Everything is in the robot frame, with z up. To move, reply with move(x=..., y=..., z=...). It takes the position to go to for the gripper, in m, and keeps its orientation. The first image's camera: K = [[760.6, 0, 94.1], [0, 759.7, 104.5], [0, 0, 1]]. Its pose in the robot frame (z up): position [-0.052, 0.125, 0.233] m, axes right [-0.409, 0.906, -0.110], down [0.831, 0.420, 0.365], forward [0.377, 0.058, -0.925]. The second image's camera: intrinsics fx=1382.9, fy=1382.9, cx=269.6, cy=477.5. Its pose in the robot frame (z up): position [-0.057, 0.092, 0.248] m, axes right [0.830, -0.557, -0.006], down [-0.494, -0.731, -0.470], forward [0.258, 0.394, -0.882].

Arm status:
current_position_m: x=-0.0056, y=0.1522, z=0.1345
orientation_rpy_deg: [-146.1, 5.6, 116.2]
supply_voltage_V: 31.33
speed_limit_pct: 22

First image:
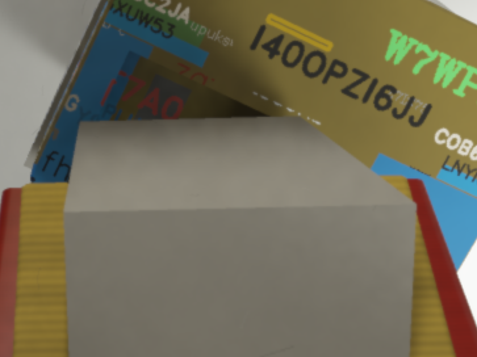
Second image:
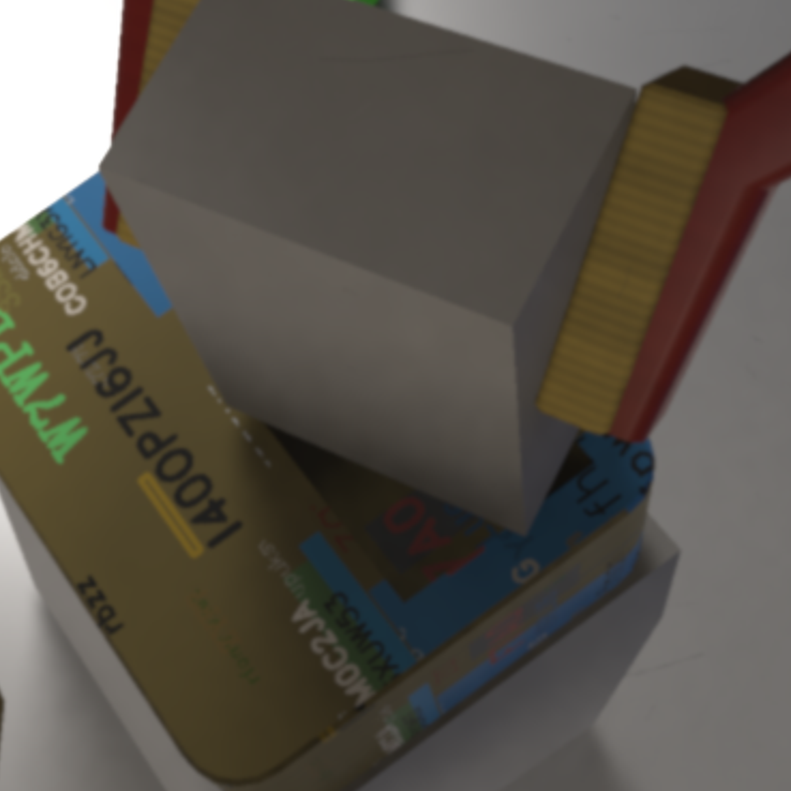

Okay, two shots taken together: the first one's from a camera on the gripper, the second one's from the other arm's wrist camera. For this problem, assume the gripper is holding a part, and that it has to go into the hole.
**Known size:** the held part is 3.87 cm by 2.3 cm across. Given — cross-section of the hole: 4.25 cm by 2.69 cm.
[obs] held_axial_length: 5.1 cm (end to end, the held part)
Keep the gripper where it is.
move(x=-0.0056, y=0.1522, z=0.1345)
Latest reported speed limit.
22%
